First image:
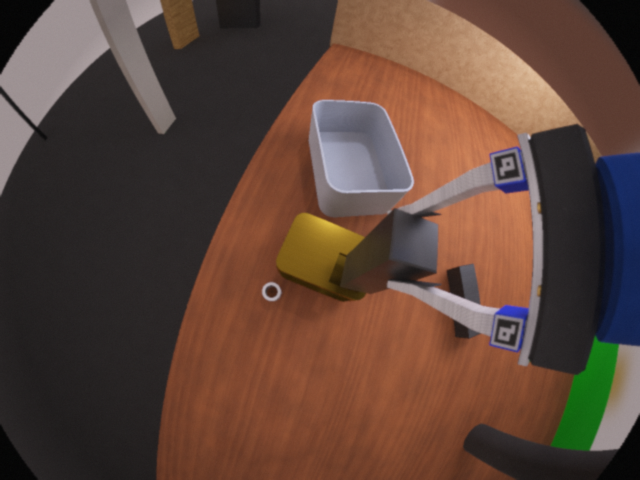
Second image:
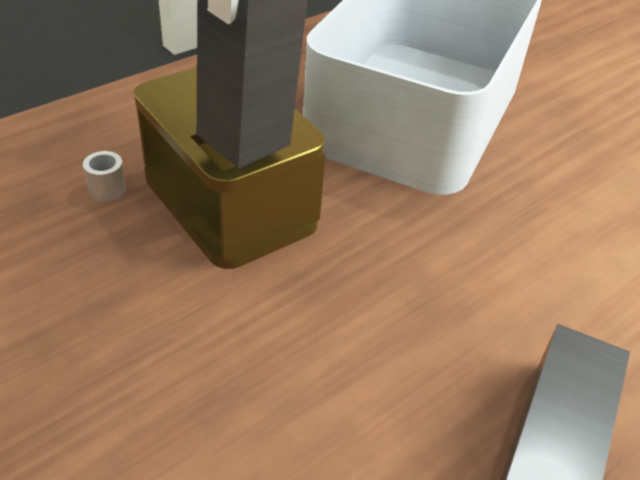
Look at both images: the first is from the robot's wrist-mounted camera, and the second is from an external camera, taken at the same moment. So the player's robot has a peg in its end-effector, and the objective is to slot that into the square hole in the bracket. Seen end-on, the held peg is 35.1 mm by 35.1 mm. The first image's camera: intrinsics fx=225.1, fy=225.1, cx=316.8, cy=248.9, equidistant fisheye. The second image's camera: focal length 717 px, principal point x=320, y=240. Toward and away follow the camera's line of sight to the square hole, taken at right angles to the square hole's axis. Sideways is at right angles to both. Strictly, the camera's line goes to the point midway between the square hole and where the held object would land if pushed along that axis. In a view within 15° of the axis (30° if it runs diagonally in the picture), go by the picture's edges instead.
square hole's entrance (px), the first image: x=349, y=272
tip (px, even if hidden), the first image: x=358, y=275
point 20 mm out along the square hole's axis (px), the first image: x=353, y=269
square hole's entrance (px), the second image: x=234, y=143
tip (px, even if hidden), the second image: x=243, y=141
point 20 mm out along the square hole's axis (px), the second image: x=234, y=111
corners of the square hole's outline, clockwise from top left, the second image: x=189, y=136, x=245, y=117, x=280, y=150, x=222, y=171
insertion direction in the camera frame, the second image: [-0.06, 0.72, 0.69]
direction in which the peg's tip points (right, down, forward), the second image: [-0.12, 0.72, 0.68]
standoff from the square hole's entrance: 6.9 mm
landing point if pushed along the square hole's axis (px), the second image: x=243, y=152
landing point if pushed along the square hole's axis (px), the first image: x=356, y=275
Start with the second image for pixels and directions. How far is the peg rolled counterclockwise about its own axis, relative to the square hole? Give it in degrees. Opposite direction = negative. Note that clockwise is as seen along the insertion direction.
8
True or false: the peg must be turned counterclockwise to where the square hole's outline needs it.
False
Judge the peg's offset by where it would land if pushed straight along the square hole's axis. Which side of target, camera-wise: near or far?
Near.
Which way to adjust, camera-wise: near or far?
Far.
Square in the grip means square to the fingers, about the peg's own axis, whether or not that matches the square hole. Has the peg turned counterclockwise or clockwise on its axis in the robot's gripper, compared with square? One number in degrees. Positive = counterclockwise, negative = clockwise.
-16
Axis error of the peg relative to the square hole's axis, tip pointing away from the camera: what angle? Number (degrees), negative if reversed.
0
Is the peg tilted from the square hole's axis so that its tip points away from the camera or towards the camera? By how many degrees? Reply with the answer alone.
0 degrees
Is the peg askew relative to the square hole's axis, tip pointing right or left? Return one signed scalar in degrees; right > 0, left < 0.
-4
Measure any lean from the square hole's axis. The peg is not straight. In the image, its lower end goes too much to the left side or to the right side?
left
